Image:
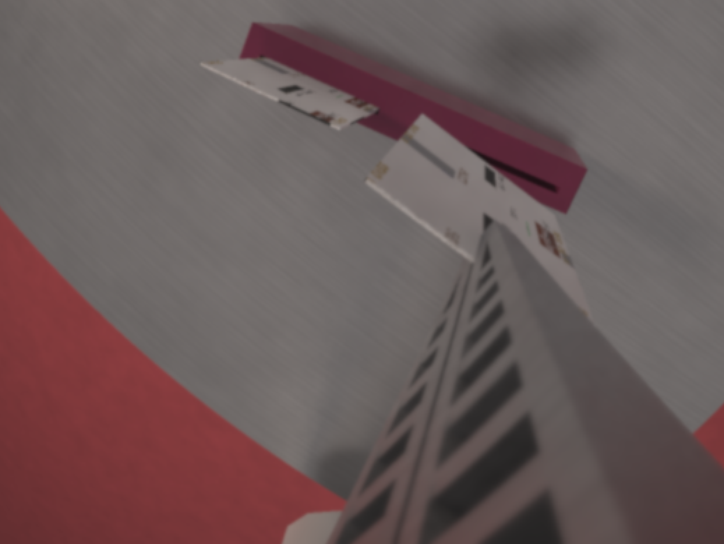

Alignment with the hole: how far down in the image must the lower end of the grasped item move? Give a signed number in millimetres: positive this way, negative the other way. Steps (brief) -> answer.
Tip at (488, 166), hole at (494, 162)
Gap along the axis ≈ 43.7 mm
Pushed straight in, it lands at (492, 143)
Its miss has a component of 19.3 px up in the image
Scale that way ≈ 2.49 px/mm
Offset = 19.3 / 2.49 = 7.8 mm
Answer: 7.8
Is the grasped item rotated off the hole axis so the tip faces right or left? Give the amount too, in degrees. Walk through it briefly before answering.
Tip at (488, 166)
50 mm back along its center line: (488, 212)
If it were straight, that would be at (482, 209)
The difference has a component of 6.8 px right
At about 4.25 px/mm, that's 6.8 / 4.25 = 1.6 mm
Its tail end leans asin(1.6 / 50) = 2° that way, so its tip points left
Answer: 2° left
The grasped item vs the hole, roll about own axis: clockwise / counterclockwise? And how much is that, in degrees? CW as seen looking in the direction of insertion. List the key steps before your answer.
Across its tip, its midline runs from (425, 117) to (550, 213)
Matched to the hole, that would run from (414, 134) to (561, 197)
So it's rolled about 14° clockwise
Answer: 14° clockwise
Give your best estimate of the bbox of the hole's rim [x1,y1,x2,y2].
[428, 131, 560, 193]
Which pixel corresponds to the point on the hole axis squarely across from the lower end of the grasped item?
(491, 189)
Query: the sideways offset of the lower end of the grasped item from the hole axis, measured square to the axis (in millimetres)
7.8
